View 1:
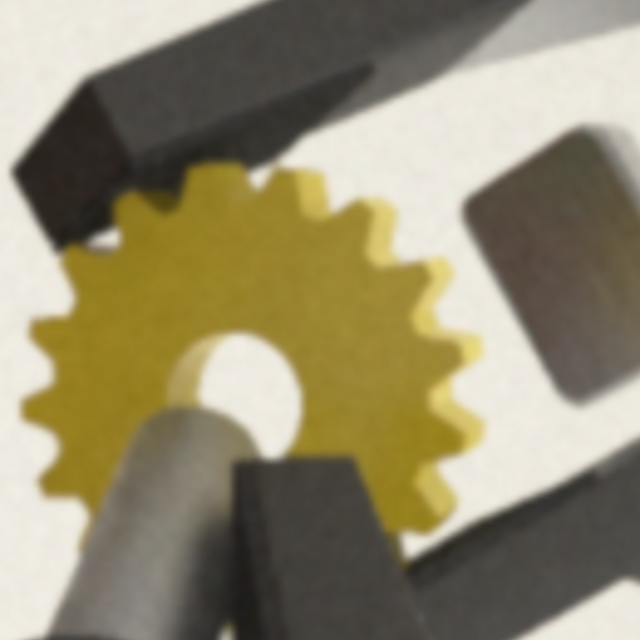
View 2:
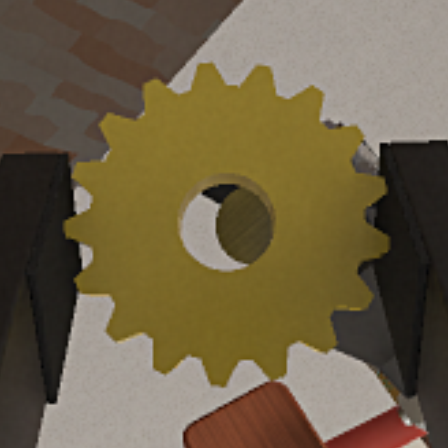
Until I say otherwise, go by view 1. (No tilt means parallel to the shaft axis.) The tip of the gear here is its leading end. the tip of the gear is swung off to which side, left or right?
left
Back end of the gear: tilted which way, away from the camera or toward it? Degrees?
Away from the camera, 14°
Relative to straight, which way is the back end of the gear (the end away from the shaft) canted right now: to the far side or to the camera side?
Far side
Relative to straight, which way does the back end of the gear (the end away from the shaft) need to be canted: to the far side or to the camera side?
Camera side
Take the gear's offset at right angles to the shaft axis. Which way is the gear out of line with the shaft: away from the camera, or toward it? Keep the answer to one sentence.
It is out of line toward the camera.
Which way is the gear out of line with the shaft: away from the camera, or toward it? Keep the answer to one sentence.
It is out of line toward the camera.
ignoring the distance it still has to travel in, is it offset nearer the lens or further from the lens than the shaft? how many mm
nearer the lens, 1.2 mm
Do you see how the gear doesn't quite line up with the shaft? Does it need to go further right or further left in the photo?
It needs to go further left.
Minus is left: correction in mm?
-1.4 mm
